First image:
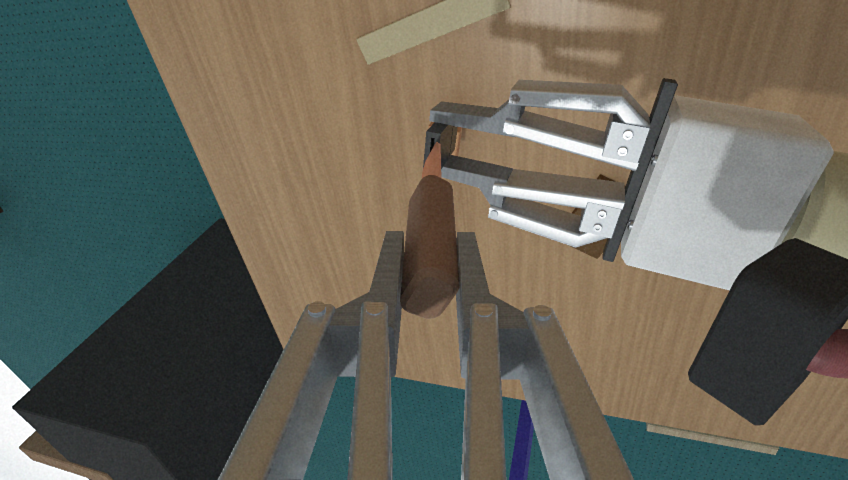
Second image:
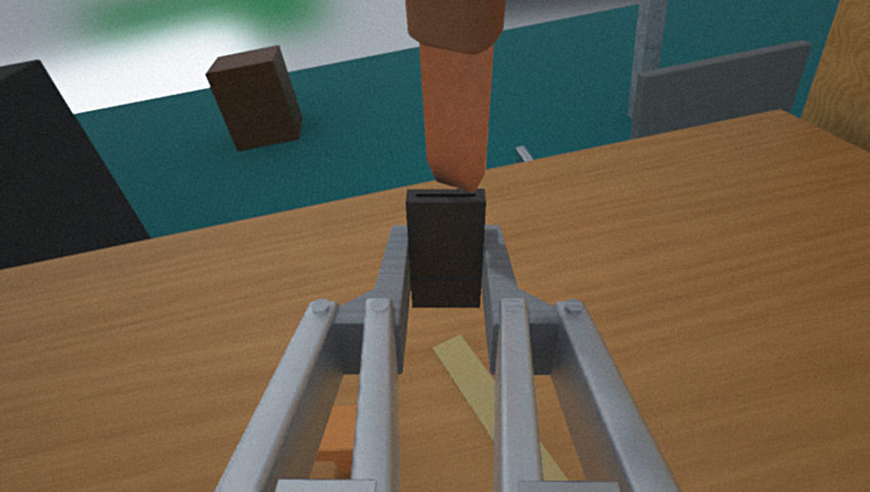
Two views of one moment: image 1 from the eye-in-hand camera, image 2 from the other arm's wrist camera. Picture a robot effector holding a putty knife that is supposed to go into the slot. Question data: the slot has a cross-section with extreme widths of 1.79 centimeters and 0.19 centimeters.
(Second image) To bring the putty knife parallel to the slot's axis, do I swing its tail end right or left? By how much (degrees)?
right, 0.7 deg
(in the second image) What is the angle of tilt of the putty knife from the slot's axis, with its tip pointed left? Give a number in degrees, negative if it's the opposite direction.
-0.7
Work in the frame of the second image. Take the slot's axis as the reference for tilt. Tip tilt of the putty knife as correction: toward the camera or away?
As correction, the tip should be tilted 15.3° toward the camera.
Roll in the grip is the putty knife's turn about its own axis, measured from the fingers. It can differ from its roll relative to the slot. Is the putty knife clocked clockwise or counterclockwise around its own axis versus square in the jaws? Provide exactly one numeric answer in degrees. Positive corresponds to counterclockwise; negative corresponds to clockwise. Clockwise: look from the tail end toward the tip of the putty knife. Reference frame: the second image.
-27.1
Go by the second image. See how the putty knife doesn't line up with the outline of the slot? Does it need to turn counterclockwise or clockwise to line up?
counterclockwise
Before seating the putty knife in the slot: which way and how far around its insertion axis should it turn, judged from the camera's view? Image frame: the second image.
counterclockwise 22.8°
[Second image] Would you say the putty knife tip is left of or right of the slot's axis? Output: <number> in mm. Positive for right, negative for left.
+2.9
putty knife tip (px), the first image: (431, 151)
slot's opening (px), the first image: (431, 154)
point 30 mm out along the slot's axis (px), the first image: (413, 177)
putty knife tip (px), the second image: (455, 186)
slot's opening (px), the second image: (445, 195)
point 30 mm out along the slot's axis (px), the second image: (445, 96)
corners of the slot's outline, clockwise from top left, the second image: (415, 193), (475, 193), (476, 197), (415, 197)
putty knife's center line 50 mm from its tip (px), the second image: (455, 20)
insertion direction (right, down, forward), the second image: [0.02, 0.79, 0.61]
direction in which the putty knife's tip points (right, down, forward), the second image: [0.04, 0.60, 0.80]
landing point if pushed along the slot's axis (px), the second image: (455, 196)
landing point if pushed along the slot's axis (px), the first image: (433, 149)
